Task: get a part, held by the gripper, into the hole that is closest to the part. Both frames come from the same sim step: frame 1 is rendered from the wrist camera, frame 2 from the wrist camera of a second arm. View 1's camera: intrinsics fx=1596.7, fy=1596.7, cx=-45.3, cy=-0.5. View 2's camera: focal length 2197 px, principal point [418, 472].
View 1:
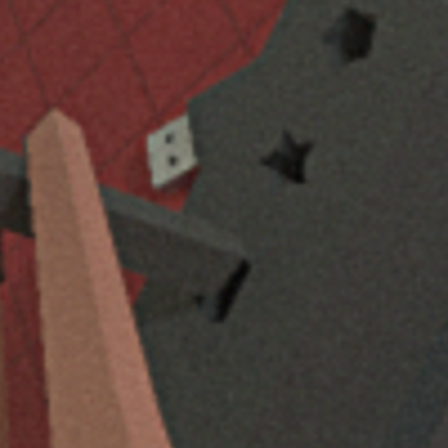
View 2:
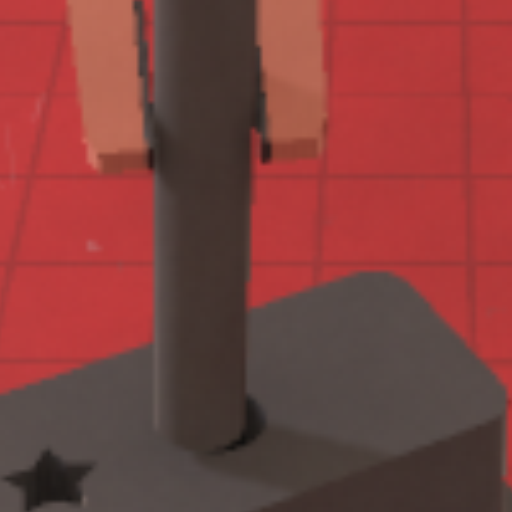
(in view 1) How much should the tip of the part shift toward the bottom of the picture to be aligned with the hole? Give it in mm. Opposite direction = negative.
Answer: 3

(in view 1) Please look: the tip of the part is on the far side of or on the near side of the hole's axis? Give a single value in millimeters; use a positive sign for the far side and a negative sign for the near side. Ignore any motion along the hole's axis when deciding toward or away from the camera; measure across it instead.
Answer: 1

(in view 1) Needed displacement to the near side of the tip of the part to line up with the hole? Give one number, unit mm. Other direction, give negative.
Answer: 1

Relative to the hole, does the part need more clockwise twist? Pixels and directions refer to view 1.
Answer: No.

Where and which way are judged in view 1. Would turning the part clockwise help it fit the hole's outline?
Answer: No.

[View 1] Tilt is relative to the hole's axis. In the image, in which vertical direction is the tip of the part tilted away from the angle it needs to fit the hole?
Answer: Up

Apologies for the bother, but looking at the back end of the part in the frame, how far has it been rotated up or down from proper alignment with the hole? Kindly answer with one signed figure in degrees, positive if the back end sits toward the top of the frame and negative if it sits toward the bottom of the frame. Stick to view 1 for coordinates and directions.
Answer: -5°
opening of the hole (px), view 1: [223, 287]
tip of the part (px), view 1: [219, 264]
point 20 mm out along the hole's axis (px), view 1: [124, 241]
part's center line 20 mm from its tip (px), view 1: [113, 227]
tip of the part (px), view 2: [199, 421]
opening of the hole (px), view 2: [218, 420]
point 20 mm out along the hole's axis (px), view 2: [206, 270]
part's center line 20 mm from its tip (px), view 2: [202, 266]
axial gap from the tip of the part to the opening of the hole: 2 mm
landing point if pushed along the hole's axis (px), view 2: [200, 433]
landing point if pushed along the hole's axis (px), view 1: [227, 267]

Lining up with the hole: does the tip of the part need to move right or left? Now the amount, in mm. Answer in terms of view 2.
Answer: 2 mm right

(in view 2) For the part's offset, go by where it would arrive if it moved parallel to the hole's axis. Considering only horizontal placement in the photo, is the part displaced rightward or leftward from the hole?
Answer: It's displaced leftward.
